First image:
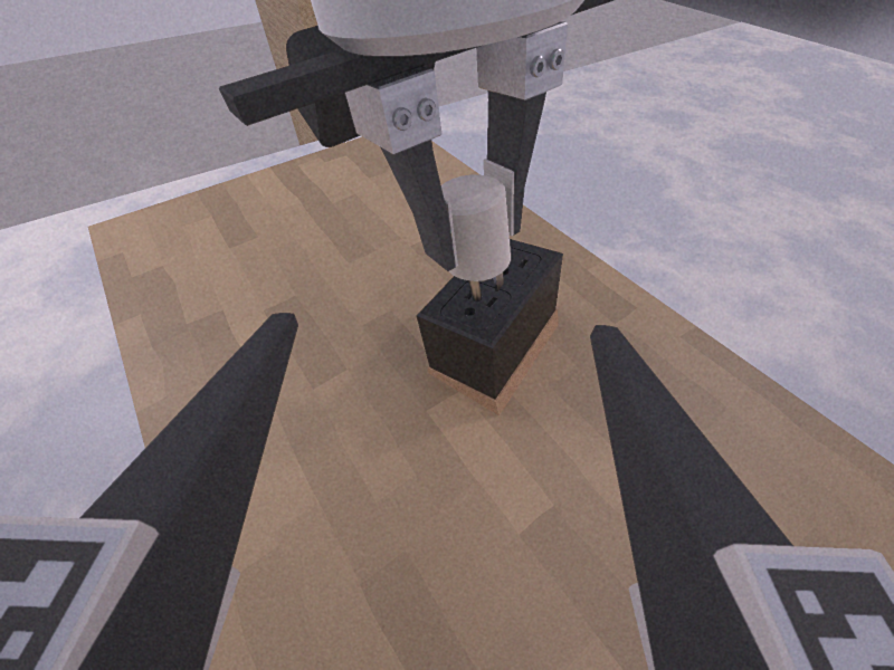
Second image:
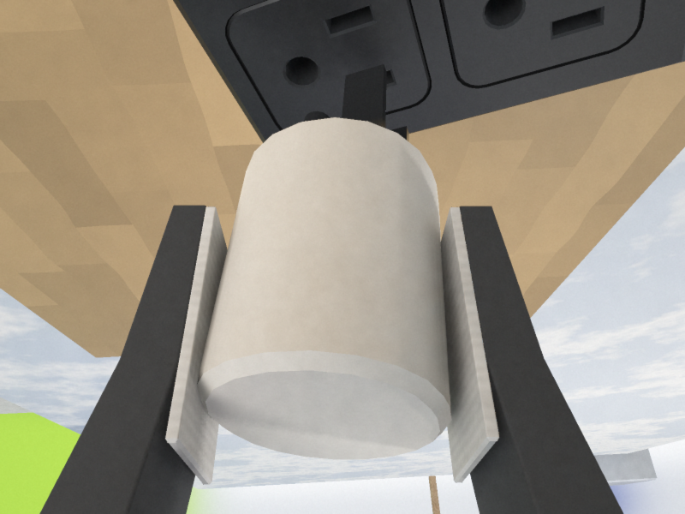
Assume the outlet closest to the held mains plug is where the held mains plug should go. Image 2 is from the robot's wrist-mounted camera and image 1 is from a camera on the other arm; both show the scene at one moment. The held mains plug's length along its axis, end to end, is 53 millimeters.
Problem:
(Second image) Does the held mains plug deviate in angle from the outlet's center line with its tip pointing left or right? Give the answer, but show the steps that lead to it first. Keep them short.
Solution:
Tip at [349, 111]
50 mm back along its center line: [326, 393]
If it were straight, that would be at [357, 398]
The difference has a component of 30.3 px left
At about 8.69 px/mm, that's 30.3 / 8.69 = 3.5 mm
Its rear end leans asin(3.5 / 50) = 4° that way, so its tip points right
Final answer: Right
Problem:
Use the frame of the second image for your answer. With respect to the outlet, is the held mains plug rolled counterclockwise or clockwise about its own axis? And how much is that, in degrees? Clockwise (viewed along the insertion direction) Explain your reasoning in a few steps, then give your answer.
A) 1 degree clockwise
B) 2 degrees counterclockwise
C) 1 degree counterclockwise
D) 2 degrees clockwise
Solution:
Across its tip, its midline runs from [305, 123] to [396, 98]
Matched to the outlet, that would run from [305, 122] to [397, 100]
So it's rolled about 2° counterclockwise
Final answer: B
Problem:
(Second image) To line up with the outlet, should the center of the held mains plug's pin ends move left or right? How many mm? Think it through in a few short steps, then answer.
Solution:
Tip at [349, 111], outlet at [333, 63]
Gap along the axis ≈ 8.9 mm
Pushed straight in, it lands at [348, 78]
Its miss has a component of 15.5 px right
Scale that way ≈ 5.69 px/mm
Offset = 15.5 / 5.69 = 2.7 mm
Final answer: Left, 2.7 mm
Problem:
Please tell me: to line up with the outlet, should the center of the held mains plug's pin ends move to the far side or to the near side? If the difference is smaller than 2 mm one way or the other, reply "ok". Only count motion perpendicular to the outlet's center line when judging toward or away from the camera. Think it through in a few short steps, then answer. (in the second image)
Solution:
The second image: tip at [349, 111], outlet at [333, 63]
The first image: tip at [483, 291], outlet at [475, 303]
Let g be the gap along the axis, d the offset away from the second image's camera, and s the offset to the right in the second image
s ≈ 2.7 mm
In the second image it looks 7.7 mm out along the axis: 0.58 g + 0.82 d - 0.02 s = 7.7
In the first image it looks 5.8 mm out along the axis: 0.72 g - 0.56 d + 0.41 s = 5.8
Solving: g = 8.9 mm, d = 3.1 mm
Final answer: Near side
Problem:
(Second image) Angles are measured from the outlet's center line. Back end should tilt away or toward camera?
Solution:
away
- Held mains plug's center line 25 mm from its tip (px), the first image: [476, 250]
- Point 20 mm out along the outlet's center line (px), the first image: [473, 273]
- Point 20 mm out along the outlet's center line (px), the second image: [333, 143]
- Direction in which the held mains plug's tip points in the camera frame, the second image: [0.06, -0.80, 0.59]
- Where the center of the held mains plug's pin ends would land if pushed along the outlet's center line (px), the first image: [484, 304]
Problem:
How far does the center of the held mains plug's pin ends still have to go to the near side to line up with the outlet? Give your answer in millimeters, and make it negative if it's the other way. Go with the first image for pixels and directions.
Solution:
-0.9
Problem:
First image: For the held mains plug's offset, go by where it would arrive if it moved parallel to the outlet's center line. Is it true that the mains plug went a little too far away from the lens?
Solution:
No
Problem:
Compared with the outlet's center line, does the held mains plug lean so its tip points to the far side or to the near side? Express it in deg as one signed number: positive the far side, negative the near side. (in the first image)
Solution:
1
